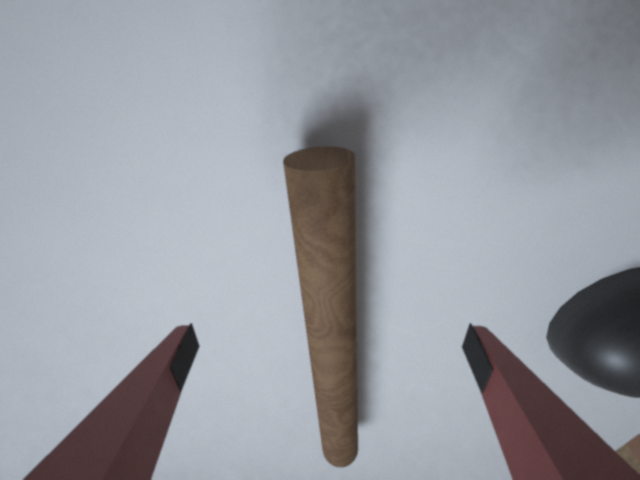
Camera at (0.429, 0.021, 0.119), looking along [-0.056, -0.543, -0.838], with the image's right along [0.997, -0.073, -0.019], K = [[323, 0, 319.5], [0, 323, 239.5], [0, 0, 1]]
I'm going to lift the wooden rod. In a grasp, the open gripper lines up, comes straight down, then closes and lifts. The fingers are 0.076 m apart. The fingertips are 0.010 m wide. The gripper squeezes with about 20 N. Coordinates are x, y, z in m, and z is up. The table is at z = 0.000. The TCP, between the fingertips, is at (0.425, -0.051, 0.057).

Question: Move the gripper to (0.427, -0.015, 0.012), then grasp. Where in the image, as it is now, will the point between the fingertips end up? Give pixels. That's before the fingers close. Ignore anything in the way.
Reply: (328, 159)

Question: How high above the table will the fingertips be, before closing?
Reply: 0.012 m

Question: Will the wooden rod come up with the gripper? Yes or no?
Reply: Yes

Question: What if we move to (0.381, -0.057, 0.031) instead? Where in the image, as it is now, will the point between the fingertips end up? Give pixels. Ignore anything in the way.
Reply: (209, 294)

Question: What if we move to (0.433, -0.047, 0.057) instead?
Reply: (356, 325)

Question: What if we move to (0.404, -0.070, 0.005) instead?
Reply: (284, 274)

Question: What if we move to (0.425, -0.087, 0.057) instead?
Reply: (335, 406)
